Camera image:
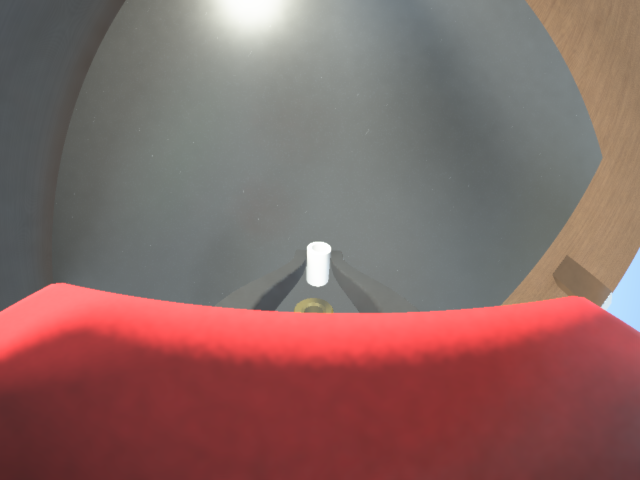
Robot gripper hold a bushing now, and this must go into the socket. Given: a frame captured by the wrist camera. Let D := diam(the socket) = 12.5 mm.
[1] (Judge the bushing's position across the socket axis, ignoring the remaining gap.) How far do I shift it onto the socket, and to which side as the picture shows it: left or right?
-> 2 mm to the left
